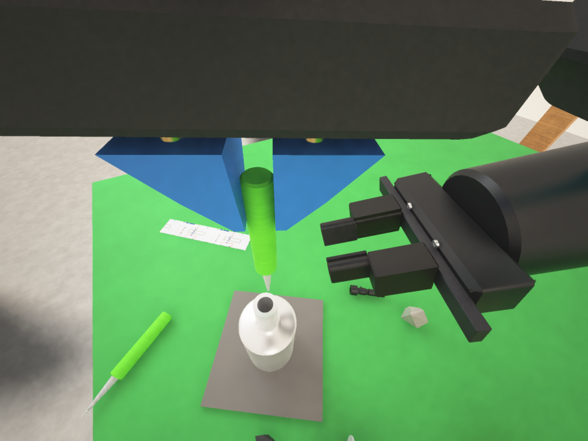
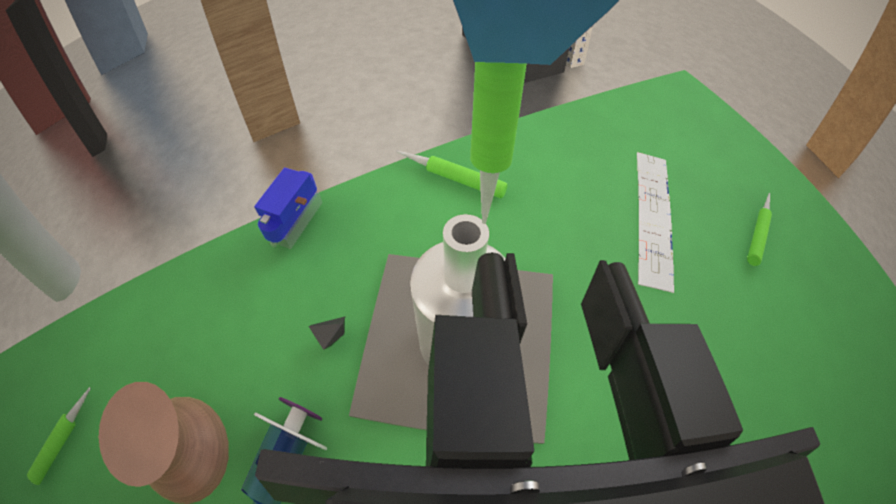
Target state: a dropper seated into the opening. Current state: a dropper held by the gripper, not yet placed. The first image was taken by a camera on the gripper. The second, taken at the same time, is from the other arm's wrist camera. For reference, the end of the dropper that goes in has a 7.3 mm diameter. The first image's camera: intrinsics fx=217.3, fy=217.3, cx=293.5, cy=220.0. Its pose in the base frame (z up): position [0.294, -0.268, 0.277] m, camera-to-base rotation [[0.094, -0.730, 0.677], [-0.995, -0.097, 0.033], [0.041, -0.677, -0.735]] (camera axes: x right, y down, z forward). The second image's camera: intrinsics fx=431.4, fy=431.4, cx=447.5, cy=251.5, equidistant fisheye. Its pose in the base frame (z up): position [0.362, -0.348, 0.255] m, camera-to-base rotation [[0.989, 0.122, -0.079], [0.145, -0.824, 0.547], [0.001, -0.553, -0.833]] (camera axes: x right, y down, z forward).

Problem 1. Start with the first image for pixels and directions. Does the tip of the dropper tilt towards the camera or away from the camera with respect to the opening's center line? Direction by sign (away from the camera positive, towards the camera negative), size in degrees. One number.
0
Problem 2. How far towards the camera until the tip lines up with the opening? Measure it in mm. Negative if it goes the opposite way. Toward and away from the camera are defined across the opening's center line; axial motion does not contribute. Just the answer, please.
5.8
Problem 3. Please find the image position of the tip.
[268, 290]
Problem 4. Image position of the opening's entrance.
[265, 304]
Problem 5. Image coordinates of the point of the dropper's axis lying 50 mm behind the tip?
[264, 249]
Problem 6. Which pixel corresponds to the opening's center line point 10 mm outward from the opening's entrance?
[264, 298]
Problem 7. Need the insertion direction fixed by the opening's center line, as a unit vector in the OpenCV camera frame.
[-0.04, 0.68, 0.74]
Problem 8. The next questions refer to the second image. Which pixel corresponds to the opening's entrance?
[466, 232]
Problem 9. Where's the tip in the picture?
[484, 222]
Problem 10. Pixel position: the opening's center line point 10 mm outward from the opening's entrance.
[467, 216]
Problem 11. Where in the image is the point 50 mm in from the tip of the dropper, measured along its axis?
[495, 116]
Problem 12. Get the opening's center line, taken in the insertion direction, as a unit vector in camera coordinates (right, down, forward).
[0.00, 0.55, 0.83]
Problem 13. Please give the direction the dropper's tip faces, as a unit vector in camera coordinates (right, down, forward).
[0.00, 0.55, 0.83]
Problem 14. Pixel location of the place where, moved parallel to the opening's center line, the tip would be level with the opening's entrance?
[482, 238]
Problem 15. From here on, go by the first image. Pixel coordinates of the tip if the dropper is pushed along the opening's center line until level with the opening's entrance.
[269, 296]
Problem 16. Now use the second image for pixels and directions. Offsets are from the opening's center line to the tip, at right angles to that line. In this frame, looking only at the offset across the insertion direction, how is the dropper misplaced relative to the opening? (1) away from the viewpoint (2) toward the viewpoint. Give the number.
2
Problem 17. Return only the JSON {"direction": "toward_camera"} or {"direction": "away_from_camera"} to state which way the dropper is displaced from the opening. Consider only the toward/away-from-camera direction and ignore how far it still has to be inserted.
{"direction": "toward_camera"}
